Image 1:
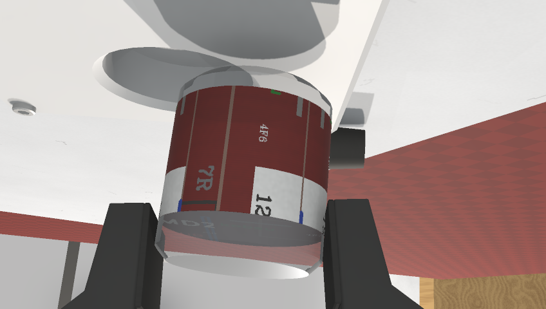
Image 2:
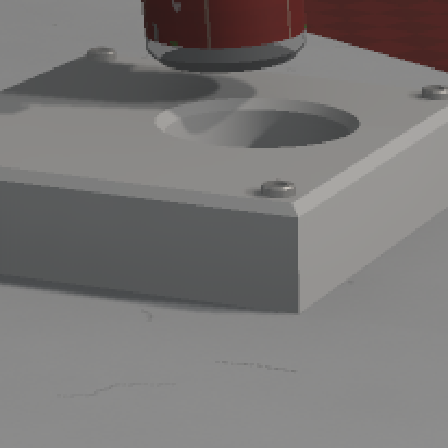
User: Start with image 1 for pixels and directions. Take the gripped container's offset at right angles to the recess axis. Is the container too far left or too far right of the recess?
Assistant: right
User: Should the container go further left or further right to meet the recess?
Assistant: left
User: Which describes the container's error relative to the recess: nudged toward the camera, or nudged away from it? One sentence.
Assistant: It's nudged toward the camera.
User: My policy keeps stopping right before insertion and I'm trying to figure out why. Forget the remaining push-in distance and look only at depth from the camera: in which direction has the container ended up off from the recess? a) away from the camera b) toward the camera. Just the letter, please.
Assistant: b
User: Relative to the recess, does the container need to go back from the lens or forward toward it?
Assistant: Back from the lens, 14 mm.
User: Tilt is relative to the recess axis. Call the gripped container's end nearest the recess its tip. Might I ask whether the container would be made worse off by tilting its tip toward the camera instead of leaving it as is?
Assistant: No
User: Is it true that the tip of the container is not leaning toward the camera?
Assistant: Yes
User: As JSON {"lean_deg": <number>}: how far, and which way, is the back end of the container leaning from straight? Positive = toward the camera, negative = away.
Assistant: {"lean_deg": 3}
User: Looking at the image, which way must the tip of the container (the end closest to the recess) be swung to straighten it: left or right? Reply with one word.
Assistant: left
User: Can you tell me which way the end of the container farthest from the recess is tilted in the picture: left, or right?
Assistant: Left
